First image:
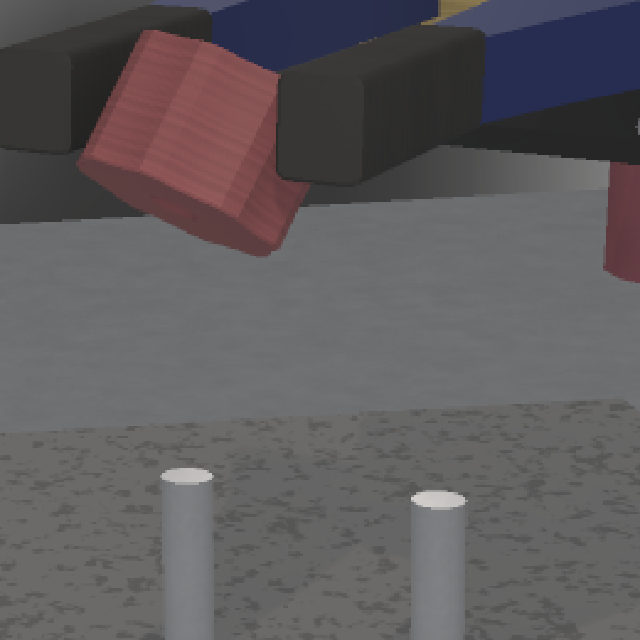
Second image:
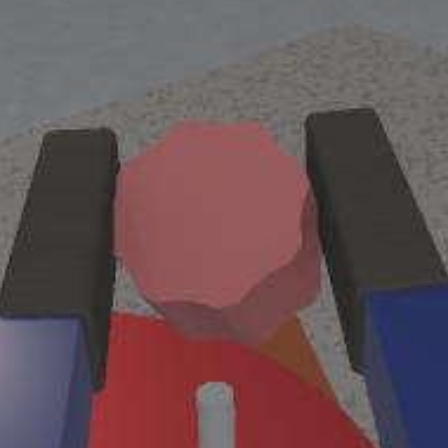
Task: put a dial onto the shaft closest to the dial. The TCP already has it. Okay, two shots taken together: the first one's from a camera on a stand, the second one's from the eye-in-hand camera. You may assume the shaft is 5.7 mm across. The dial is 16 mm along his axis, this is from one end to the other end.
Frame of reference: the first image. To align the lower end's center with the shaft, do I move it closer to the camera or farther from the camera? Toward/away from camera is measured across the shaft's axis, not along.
Closer

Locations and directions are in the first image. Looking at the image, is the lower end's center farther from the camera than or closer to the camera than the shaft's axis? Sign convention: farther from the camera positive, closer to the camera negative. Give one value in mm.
6

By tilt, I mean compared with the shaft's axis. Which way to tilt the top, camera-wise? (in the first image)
Toward the camera.

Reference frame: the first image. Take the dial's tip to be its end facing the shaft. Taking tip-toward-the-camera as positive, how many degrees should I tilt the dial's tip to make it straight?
-24.0 degrees

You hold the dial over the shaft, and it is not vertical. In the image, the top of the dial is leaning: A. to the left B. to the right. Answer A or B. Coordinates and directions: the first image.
B

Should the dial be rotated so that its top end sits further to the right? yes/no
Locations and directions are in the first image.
no
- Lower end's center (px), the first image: [174, 208]
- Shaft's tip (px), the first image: [187, 475]
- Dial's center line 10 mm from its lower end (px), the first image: [213, 129]
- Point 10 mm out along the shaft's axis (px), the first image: [185, 391]
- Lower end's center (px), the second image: [235, 257]
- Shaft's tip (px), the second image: [215, 393]
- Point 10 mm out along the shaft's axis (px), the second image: [213, 346]
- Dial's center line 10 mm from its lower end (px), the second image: [217, 228]
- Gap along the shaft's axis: 30 mm
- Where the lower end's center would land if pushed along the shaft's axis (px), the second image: [239, 414]
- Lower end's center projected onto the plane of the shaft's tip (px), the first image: [178, 459]
